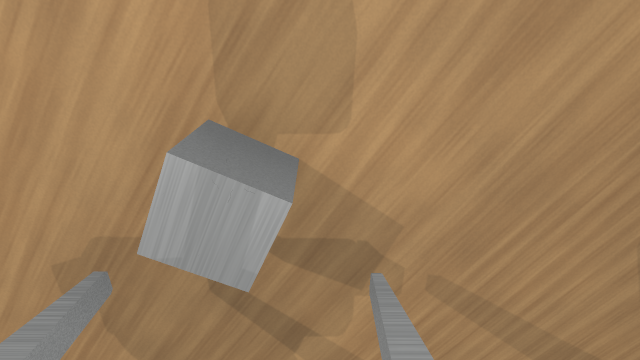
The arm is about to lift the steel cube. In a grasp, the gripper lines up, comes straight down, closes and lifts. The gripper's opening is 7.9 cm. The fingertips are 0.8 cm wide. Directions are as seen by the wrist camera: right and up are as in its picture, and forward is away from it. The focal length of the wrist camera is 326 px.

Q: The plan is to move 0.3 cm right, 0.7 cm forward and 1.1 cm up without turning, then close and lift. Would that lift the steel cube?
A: No.

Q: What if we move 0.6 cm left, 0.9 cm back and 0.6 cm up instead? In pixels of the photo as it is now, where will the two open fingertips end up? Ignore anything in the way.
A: [67, 266] and [352, 268]

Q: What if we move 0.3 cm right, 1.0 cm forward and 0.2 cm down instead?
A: [139, 277] and [375, 278]

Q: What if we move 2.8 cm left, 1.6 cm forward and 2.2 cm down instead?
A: [59, 328] and [283, 329]
